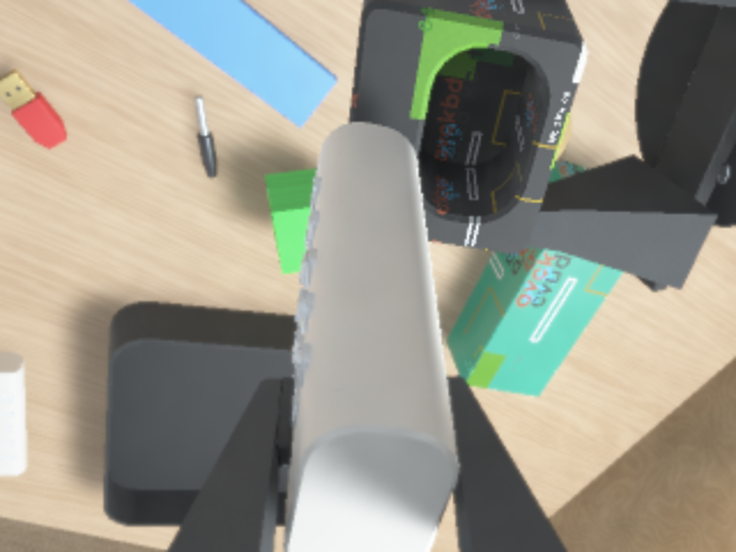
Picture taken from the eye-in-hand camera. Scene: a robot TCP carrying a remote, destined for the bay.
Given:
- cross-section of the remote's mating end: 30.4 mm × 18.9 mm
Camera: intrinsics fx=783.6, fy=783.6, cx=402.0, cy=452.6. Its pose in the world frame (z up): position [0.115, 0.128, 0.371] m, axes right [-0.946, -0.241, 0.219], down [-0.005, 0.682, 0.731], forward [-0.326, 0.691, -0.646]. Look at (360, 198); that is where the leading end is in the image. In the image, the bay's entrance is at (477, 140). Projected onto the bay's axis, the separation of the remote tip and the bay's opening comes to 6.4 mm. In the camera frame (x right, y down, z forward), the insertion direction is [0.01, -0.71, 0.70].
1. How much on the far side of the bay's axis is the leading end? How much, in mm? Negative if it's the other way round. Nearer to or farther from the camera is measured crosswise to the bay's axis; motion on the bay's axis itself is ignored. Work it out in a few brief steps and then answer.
Leading end at (360, 198), bay at (477, 140)
Gap along the axis ≈ 6.4 mm
Pushed straight in, it lands at (362, 183)
Its miss has a component of 41.3 px further from the camera
Scale that way ≈ 4.82 px/mm
Offset = 41.3 / 4.82 = 8.6 mm
So: 8.6
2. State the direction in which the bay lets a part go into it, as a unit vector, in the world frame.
[-0.24, 0.00, -0.97]
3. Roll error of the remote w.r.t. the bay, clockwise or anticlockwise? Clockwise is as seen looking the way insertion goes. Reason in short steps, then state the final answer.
Across its leading end, its midline runs from (317, 190) to (403, 206)
Matched to the bay, that would run from (316, 192) to (404, 204)
So it's rolled about 4° clockwise
So: clockwise
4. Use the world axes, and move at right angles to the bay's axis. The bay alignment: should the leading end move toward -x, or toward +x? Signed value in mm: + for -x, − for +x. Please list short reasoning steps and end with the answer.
Move to the right ≈ 23.1 mm, along [-0.94, -0.26, 0.23]
Move further from the camera ≈ -8.6 mm, along [-0.25, 0.97, 0.06]
x: 23.1 × -0.94 + -8.6 × -0.25 = -19.6 mm
So: 19.6
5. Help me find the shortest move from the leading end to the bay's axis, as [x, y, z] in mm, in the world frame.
[-19.6, -14.2, 4.8]
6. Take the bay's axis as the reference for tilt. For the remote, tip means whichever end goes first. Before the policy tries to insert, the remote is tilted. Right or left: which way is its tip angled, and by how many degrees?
Left, 3 degrees
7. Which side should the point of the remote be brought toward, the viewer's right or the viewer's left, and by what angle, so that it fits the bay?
The viewer's right, 3°
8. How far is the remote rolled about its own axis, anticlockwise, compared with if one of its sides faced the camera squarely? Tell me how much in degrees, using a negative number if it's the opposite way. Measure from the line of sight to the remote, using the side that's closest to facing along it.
-12
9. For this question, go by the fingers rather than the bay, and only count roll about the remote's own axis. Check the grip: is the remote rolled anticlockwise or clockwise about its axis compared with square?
clockwise
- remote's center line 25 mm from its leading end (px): (362, 265)
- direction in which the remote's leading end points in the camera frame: [-0.05, -0.70, 0.71]
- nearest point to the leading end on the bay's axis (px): (479, 155)
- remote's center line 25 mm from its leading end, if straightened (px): (353, 266)
